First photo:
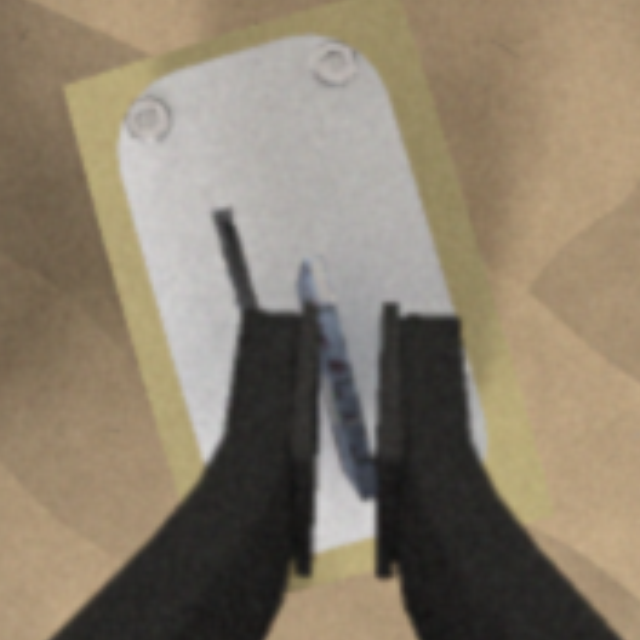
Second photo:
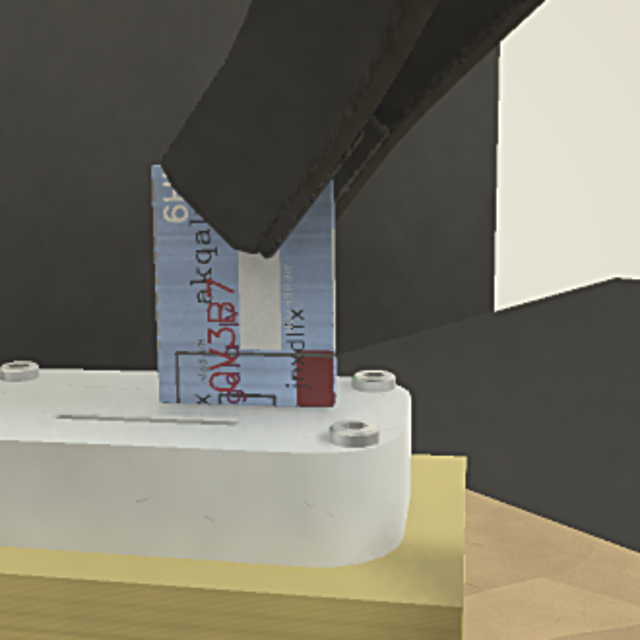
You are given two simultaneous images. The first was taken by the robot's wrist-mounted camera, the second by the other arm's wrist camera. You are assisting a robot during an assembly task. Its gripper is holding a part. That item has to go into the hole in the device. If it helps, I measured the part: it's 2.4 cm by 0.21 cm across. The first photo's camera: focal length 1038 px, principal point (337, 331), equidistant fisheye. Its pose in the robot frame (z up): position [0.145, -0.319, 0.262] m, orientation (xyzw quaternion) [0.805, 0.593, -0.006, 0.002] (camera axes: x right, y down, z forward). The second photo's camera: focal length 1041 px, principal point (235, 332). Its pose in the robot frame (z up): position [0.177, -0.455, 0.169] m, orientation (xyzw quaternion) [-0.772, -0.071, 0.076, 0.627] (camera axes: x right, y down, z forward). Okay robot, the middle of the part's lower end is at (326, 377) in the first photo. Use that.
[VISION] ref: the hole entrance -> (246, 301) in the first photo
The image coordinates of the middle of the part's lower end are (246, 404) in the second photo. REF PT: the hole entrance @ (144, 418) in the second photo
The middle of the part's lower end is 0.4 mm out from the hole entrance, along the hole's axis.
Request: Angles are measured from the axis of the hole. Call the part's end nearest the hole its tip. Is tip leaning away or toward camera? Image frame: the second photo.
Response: toward

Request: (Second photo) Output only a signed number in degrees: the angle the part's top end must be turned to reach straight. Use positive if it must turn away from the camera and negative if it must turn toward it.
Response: -5

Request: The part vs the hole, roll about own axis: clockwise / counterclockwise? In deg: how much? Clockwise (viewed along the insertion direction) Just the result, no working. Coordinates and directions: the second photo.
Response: clockwise, 2°

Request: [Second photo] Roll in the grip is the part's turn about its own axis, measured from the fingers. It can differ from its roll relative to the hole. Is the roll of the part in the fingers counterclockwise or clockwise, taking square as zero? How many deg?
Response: counterclockwise, 15°

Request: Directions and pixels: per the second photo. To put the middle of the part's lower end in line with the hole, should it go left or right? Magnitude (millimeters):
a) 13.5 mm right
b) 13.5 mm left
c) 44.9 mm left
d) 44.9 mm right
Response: b

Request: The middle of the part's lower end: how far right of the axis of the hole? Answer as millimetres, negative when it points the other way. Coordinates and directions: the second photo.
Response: 13.5

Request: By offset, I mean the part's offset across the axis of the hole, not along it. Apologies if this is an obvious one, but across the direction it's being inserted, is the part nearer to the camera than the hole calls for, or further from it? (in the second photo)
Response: further
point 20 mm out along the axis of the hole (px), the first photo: (228, 295)
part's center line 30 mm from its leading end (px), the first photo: (341, 378)
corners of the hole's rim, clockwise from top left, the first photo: (211, 212), (229, 207), (283, 390), (264, 395)
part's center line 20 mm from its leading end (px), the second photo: (243, 254)
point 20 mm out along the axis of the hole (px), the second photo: (137, 266)
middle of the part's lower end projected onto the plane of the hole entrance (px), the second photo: (246, 407)
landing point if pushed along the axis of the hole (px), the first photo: (326, 376)

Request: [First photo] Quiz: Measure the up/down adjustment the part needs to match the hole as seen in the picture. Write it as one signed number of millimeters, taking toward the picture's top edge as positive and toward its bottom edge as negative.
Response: +9.6 mm

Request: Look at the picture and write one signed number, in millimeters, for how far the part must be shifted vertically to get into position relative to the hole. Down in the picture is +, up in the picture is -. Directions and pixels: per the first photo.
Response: -9.6 mm
